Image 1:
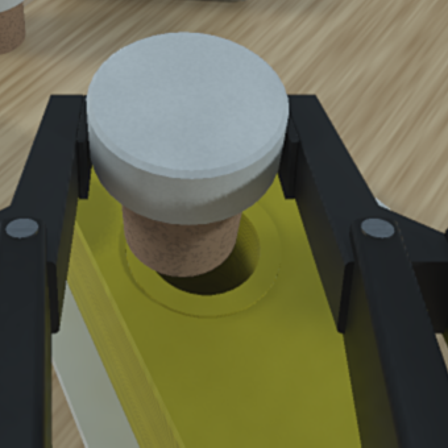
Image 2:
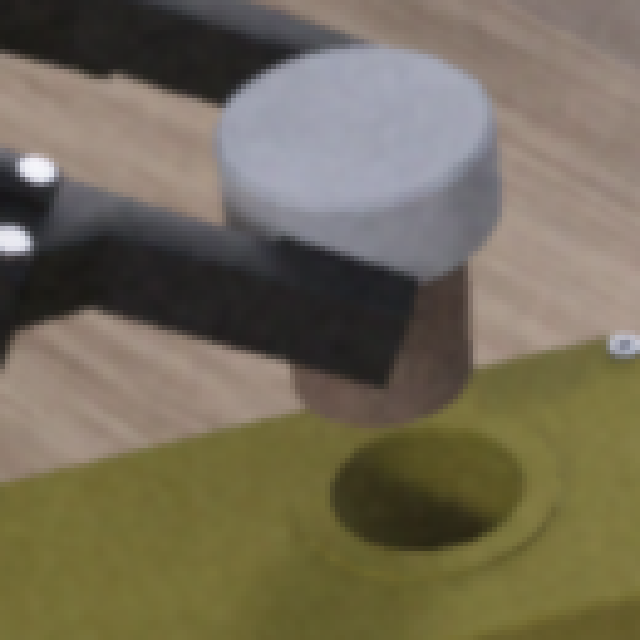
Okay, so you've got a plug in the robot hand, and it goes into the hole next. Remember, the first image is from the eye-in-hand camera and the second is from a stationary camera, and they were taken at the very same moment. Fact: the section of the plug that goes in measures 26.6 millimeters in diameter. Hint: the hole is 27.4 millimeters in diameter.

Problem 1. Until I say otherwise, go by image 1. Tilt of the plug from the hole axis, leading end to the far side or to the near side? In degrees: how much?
0.0 degrees
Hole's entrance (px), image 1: (203, 243)
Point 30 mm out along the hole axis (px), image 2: (408, 315)
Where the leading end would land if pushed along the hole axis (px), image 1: (178, 265)
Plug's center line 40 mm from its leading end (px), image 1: (187, 99)
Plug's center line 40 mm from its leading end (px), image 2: (354, 130)
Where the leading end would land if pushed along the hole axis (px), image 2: (392, 458)
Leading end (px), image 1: (180, 226)

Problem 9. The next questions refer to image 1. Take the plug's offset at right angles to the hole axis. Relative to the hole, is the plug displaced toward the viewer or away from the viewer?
Toward the viewer

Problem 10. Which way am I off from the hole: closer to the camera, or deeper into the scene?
Closer to the camera.
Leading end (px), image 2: (382, 371)
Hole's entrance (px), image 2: (427, 487)
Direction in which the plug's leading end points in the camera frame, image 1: [0.00, 0.74, 0.67]
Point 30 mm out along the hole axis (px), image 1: (210, 163)
